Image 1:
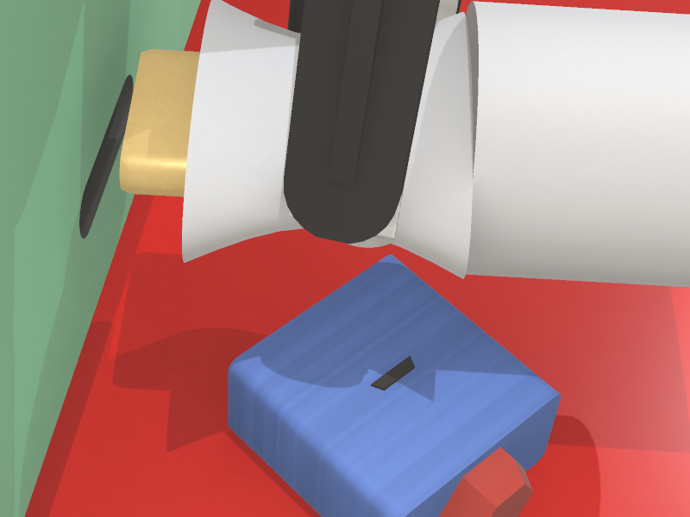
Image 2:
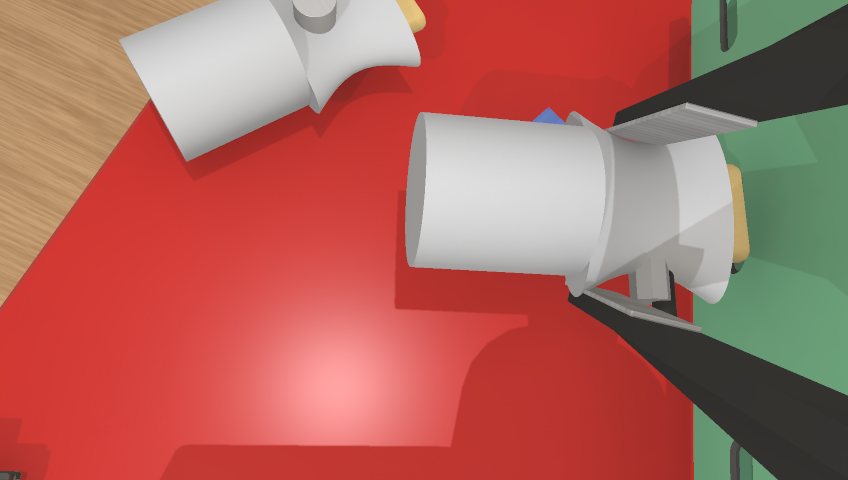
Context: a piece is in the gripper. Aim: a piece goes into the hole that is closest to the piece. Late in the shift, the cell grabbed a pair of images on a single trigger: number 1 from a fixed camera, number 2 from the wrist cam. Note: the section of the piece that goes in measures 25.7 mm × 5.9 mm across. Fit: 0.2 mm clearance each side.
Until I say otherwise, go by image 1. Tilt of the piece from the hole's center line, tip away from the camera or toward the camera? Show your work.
If it were straight, the piece would be seen about 78° from end-on
It's seen about 83° from end-on
Its back end leans 83 - 78 = 5° away from the camera, so its tip points toward the camera
Answer: Toward
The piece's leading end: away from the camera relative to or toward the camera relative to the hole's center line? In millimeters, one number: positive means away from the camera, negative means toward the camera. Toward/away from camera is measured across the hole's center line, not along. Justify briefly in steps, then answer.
Image 1: tip at (132, 118), hole at (107, 154)
Image 2: tip at (737, 213), hole at (734, 222)
Let g be the gap along the axis, d the offset away from image 1's camera, and s the offset downward in image 1
s ≈ -5.1 mm
In image 1 it looks 2.5 mm out along the axis: 0.98 g + 0.22 d = 2.5
In image 2 it looks -2.4 mm across the axis (down is positive): 0.94 d - 0.35 s = -2.4
Solving: g = 3.6 mm, d = -4.5 mm
Answer: -4.5
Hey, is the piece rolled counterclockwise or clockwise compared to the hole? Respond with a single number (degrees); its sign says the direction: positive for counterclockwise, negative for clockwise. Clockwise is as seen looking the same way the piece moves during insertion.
-3
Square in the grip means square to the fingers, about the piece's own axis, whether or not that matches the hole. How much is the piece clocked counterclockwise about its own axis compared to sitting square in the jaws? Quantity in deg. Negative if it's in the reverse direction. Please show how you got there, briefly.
Across its tip, its midline runs from (131, 101) to (133, 134)
Square in the fingers, that would run from (132, 98) to (132, 138)
So it's rolled about 19° counterclockwise
Answer: 19
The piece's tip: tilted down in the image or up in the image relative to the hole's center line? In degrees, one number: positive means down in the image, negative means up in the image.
5
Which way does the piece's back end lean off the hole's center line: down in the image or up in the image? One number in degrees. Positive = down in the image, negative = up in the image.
-5
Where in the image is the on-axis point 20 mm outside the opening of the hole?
(254, 176)
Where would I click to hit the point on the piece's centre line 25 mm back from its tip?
(323, 129)
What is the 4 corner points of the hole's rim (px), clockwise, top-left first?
(130, 73), (132, 106), (83, 239), (80, 206)
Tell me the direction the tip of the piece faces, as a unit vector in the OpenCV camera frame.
[-1.00, -0.06, -0.02]
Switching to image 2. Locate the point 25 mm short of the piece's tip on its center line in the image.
(644, 206)
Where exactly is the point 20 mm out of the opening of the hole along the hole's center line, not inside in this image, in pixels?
(662, 208)
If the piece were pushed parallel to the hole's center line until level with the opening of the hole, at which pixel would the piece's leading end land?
(751, 215)
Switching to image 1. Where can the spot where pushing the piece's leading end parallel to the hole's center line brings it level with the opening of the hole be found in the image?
(105, 114)
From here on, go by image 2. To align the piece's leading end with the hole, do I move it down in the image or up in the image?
Down
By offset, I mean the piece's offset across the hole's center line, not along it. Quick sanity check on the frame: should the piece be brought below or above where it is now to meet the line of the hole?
Below
